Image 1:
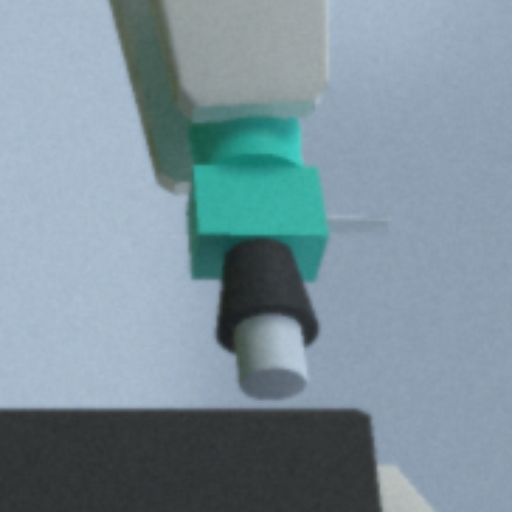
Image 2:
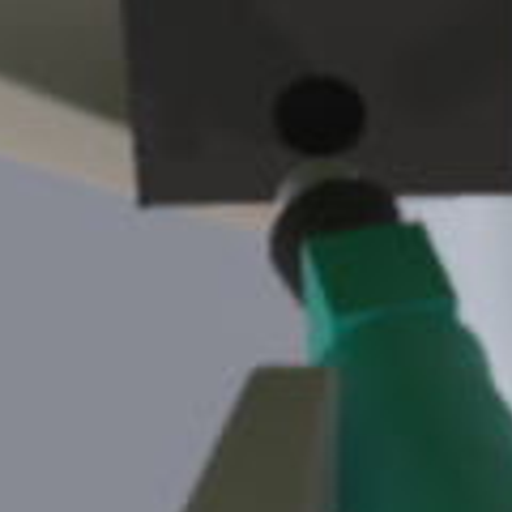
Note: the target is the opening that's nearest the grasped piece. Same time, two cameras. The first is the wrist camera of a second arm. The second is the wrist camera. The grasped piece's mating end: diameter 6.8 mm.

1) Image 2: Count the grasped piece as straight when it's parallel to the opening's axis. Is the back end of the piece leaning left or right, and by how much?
Right, 13°

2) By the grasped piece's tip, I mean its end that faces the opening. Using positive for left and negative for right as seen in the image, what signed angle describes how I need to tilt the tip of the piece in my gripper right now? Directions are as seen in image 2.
-13°

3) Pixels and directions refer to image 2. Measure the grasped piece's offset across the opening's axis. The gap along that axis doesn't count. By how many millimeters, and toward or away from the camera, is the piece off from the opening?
3 mm away from the camera.

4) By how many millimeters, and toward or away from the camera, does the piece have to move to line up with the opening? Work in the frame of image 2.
3 mm toward the camera.
